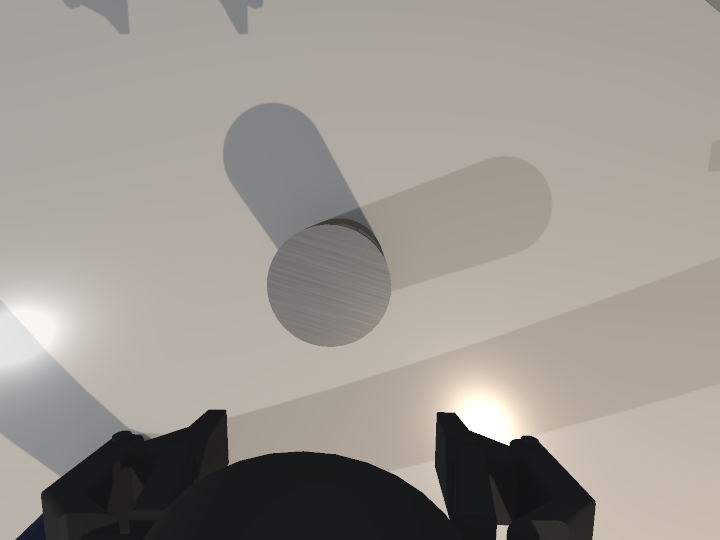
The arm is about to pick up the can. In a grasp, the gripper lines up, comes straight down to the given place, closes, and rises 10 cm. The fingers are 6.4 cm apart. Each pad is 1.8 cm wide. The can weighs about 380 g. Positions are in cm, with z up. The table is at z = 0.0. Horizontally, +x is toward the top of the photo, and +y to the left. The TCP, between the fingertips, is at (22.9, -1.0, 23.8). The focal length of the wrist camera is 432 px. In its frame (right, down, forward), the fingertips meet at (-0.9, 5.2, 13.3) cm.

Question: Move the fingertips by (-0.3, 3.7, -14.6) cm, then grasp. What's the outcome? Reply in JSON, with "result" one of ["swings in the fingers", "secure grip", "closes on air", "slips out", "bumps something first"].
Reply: {"result": "bumps something first"}

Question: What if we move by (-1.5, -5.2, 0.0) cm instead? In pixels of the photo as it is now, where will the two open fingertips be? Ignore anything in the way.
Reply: (395, 483) and (601, 486)

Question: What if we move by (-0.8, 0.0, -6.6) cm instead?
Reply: (273, 377) and (412, 379)

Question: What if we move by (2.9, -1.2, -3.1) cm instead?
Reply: (283, 318) and (457, 320)

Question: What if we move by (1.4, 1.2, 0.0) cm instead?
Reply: (186, 395) and (397, 397)

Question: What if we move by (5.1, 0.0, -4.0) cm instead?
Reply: (254, 256) and (422, 257)

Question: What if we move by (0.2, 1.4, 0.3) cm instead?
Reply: (177, 438) and (390, 440)

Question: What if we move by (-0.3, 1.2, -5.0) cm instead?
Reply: (235, 380) and (386, 382)

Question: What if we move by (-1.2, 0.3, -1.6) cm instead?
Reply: (234, 445) and (418, 447)
